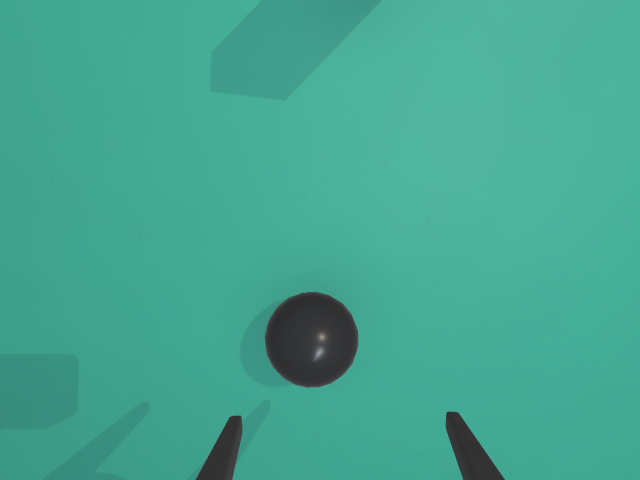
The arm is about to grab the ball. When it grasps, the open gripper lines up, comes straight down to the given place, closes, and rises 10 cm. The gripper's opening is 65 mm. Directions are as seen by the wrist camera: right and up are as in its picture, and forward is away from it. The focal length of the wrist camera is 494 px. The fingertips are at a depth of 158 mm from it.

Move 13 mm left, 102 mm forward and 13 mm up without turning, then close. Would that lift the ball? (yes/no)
yes
